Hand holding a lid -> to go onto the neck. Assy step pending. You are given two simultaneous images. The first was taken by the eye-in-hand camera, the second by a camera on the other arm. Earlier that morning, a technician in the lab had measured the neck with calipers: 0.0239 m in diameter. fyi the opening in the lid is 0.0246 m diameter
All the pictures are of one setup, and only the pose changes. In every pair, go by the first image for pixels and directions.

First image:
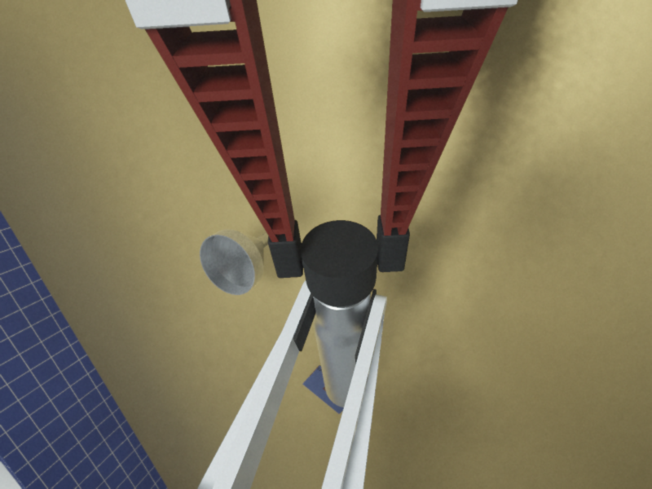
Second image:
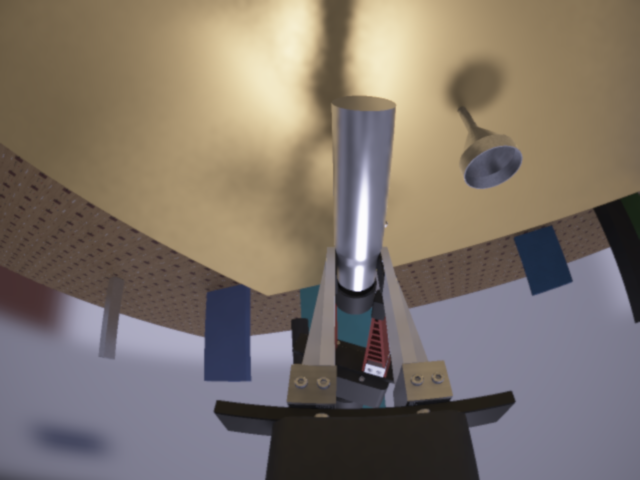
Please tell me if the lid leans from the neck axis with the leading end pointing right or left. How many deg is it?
0°
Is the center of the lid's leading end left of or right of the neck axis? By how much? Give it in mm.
0 mm
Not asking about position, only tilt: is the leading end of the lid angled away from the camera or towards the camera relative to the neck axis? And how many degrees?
0°

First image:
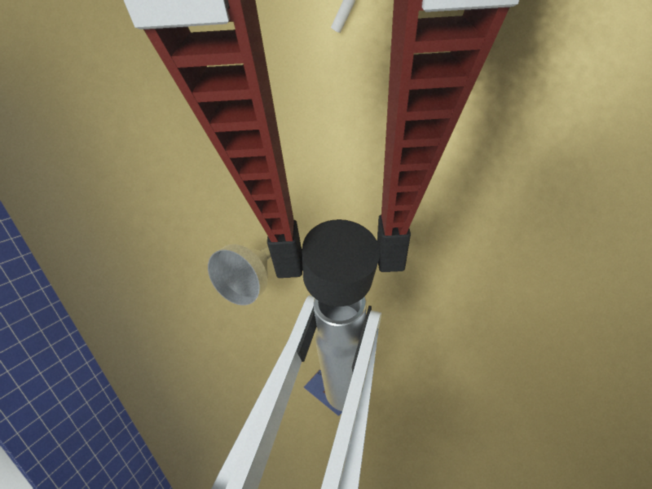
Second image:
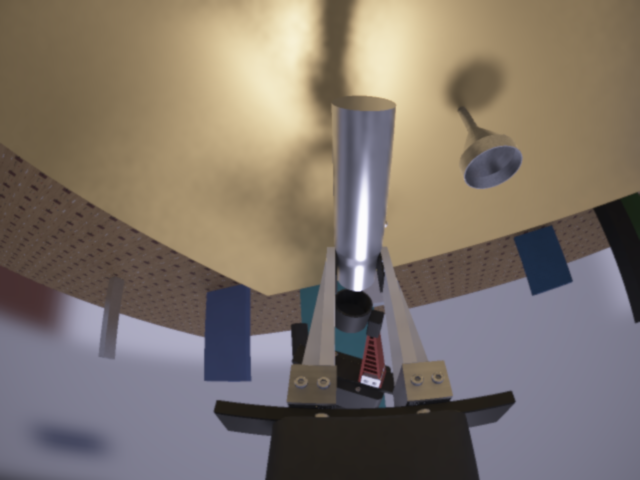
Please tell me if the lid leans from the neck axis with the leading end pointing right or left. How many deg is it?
6° left
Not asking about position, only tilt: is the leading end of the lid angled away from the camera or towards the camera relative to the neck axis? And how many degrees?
7° away

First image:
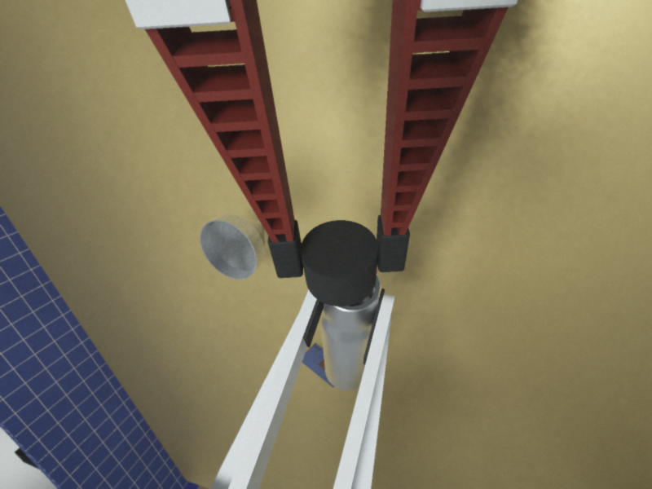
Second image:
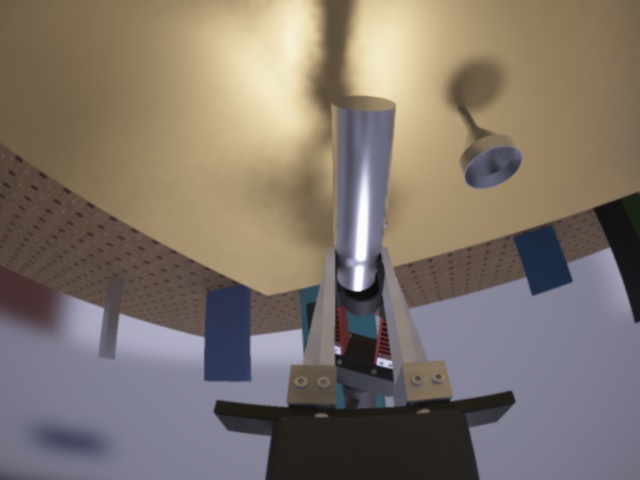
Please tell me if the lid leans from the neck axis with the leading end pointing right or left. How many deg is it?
3° right
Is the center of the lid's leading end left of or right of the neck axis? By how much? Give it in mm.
4 mm left
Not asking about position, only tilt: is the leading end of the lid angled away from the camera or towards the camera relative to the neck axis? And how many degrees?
5° towards

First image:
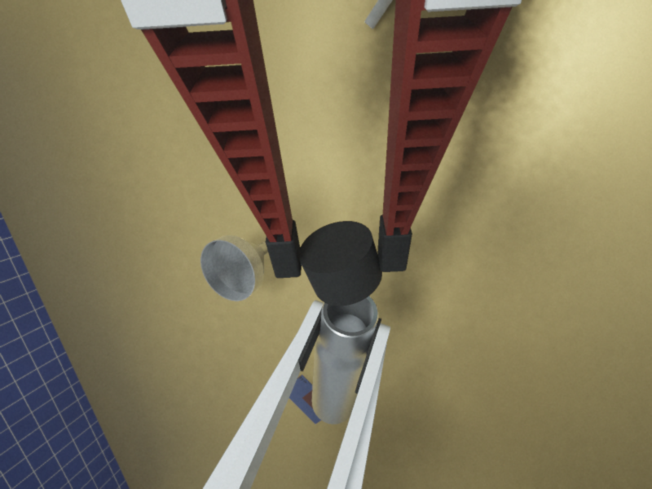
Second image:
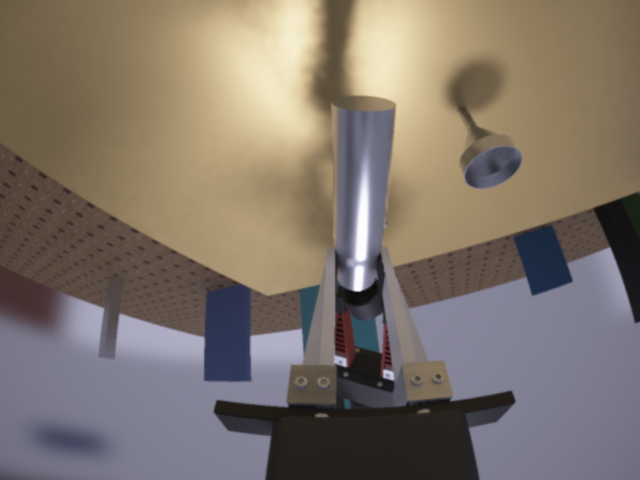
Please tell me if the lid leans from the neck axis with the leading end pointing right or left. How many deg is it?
21° right
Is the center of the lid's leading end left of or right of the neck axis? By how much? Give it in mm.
3 mm left
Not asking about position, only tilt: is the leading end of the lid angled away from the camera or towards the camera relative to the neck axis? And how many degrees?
4° towards

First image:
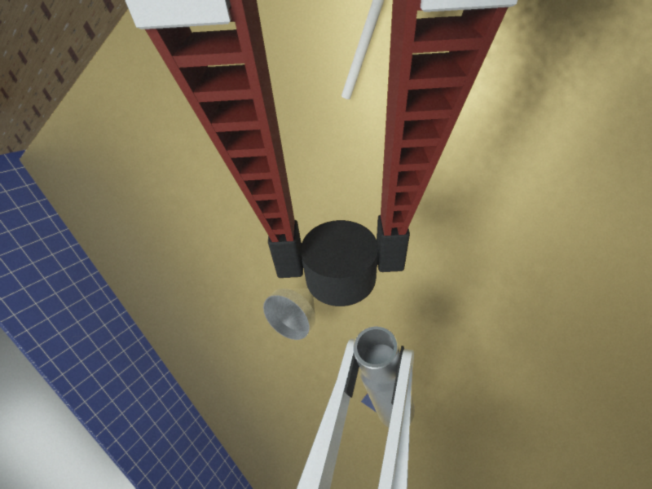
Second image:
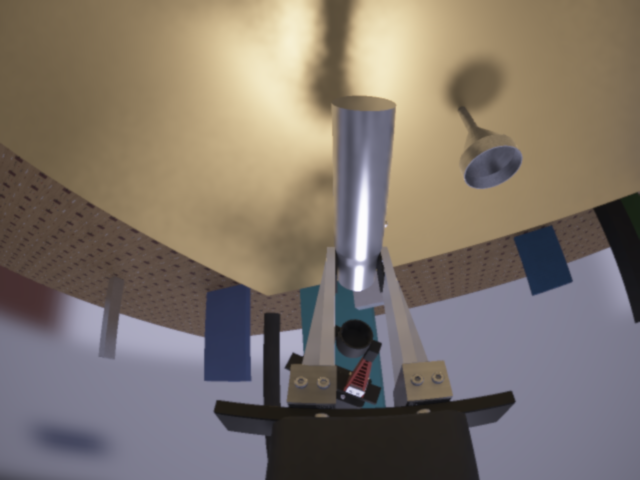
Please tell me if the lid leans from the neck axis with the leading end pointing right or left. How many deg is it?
10° left
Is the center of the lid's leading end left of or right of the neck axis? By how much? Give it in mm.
4 mm left
